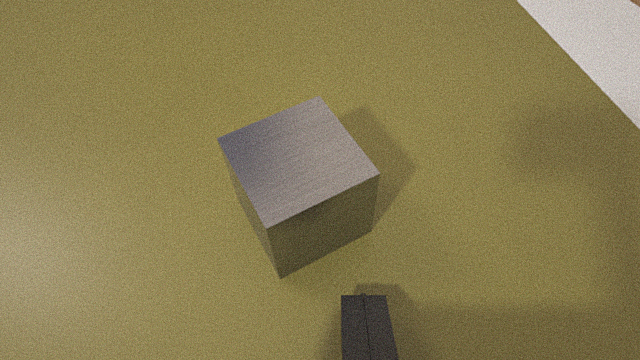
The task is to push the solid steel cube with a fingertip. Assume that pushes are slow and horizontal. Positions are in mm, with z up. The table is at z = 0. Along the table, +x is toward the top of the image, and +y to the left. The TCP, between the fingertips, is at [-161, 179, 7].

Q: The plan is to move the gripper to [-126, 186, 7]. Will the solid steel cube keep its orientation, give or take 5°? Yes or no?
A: No
